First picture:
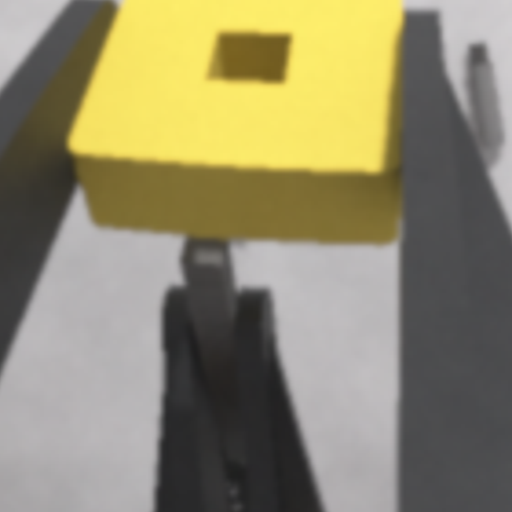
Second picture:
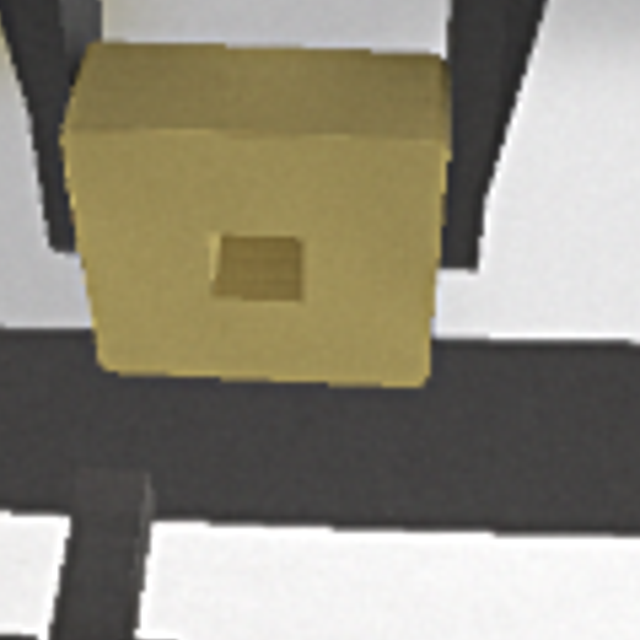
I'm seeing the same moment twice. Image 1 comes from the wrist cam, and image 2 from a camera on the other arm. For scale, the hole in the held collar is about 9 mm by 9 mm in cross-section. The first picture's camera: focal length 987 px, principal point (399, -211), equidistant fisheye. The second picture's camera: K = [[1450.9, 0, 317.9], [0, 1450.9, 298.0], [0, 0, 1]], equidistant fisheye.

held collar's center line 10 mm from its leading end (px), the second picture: (266, 196)
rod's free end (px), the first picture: (203, 246)
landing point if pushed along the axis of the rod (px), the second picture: (230, 487)
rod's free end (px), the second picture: (118, 490)
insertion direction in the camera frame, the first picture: [-0.02, 0.91, 0.42]
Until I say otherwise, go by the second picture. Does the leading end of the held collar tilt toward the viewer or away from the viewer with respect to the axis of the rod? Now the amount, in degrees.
0°
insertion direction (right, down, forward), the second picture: [-0.06, 0.75, -0.66]
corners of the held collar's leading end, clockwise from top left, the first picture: (149, 38), (401, 48), (398, 248), (86, 228)
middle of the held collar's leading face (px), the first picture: (257, 133)
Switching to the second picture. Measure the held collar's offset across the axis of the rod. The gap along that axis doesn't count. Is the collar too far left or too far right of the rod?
right
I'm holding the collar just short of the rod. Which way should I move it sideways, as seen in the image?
Left.
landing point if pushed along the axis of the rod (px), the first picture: (271, 259)
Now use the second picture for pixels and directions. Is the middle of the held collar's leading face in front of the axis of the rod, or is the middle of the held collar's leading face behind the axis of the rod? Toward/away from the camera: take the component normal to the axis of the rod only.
in front
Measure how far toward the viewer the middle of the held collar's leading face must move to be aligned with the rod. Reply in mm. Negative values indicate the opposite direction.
-3.0
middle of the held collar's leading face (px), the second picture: (256, 269)
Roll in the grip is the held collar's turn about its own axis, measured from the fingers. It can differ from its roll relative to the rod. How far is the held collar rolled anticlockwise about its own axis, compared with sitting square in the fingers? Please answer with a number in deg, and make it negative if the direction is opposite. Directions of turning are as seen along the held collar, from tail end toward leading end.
0
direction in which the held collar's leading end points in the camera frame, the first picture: [-0.02, 0.91, 0.42]
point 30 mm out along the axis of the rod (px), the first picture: (176, 92)
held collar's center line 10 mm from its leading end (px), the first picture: (251, 72)
